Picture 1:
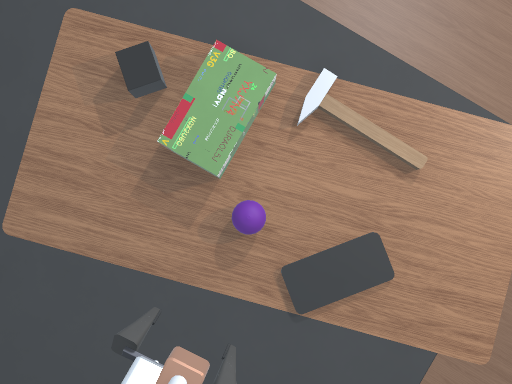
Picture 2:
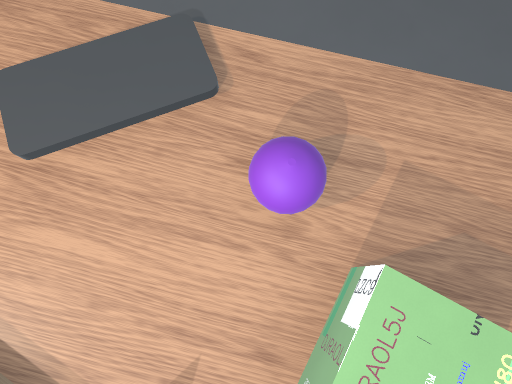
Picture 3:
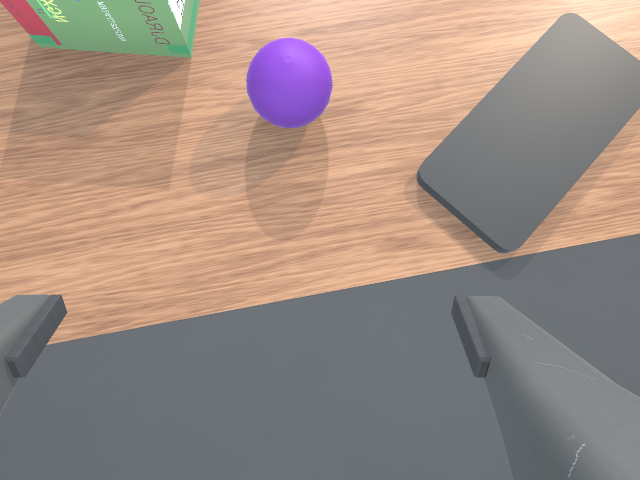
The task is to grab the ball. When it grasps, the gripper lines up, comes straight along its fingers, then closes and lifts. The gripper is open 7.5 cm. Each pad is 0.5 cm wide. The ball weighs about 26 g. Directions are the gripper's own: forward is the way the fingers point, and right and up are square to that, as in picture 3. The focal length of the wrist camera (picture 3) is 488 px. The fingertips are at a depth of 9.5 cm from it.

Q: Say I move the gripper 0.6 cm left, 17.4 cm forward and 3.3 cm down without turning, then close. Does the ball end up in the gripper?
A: No

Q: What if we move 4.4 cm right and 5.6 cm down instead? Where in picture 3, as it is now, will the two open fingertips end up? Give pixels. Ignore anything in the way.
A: (298, 472) and (590, 471)

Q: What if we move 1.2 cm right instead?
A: (128, 302) and (513, 303)

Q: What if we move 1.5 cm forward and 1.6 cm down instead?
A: (110, 317) and (426, 317)

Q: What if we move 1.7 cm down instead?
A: (86, 365) and (439, 365)

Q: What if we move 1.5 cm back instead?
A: (25, 361) and (474, 361)

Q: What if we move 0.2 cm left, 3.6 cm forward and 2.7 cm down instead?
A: (136, 295) and (399, 296)
